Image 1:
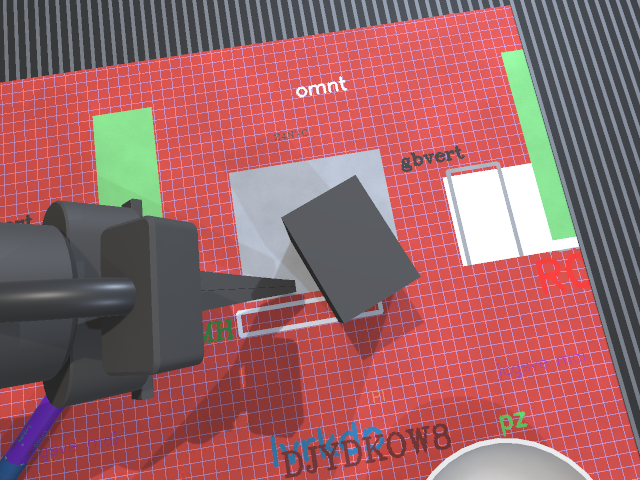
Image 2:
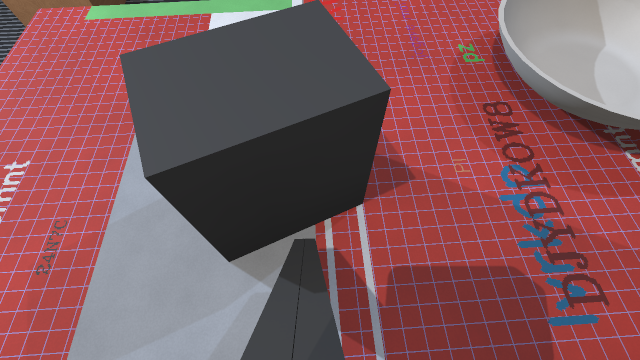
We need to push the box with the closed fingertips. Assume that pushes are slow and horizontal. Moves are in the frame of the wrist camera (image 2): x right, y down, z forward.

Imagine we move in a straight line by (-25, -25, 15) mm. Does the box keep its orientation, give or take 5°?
No.
